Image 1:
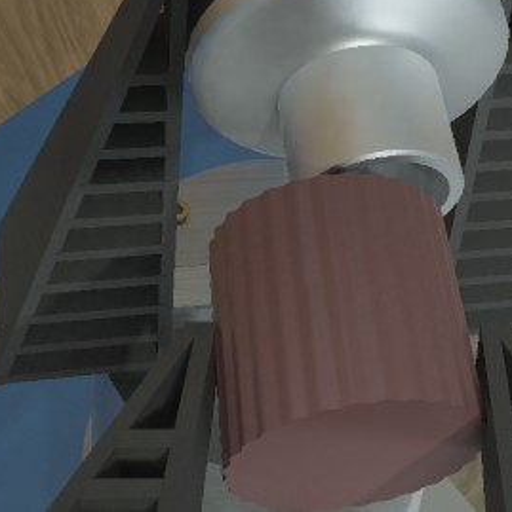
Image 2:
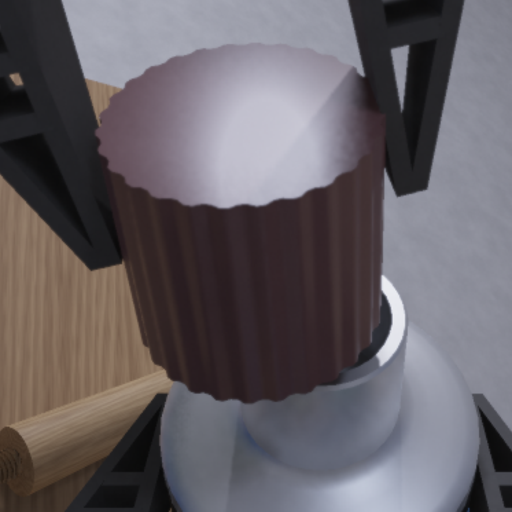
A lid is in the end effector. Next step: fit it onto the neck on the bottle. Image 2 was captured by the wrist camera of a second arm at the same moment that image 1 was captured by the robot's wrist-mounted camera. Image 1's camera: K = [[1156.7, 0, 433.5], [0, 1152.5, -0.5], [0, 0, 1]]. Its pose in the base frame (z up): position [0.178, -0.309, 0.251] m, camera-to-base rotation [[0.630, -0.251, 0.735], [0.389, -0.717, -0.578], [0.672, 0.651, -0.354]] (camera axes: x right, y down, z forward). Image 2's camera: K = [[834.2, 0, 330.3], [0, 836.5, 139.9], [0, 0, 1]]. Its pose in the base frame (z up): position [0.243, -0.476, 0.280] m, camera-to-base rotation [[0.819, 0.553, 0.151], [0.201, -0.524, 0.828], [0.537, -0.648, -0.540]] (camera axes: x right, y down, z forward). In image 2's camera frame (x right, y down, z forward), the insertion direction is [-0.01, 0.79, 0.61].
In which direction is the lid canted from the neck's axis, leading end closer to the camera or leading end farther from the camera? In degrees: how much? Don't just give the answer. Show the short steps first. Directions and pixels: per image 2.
If it were straight, the lid would be seen about 41° from end-on
It's seen about 43° from end-on
Its back end leans 43 - 41 = 2° farther from the camera, so its leading end points closer to the camera
Final answer: closer, 2°
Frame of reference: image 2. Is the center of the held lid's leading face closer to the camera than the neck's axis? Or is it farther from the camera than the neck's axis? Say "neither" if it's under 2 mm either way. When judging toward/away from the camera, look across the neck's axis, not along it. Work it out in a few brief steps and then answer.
Image 2: leading end at (261,302), neck at (320,314)
Image 1: leading end at (327,240), neck at (380,201)
Let g be the gap along the axis, d the offset away from image 2's camera, and s the offset to the right in image 2
s ≈ -6.7 mm
In image 2 it looks 1.4 mm out along the axis: 0.65 g + 0.76 d + 0.04 s = 1.4
In image 1 it looks 2.9 mm out along the axis: 0.87 g - 0.49 d + 0.12 s = 2.9
Solving: g = 3.7 mm, d = -1.0 mm
Final answer: neither
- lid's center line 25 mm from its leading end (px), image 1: (358,455)
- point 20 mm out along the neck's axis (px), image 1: (414,363)
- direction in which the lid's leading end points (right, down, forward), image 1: [-0.18, -0.73, 0.66]
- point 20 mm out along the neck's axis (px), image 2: (321,183)
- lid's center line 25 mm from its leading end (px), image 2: (242,116)
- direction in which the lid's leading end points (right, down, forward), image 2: [0.02, 0.81, 0.59]
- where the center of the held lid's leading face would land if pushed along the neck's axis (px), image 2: (262,324)
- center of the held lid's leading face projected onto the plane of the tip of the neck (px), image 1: (323,211)
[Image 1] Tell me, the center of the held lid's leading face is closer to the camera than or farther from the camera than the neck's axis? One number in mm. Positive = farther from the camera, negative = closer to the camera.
-0.4
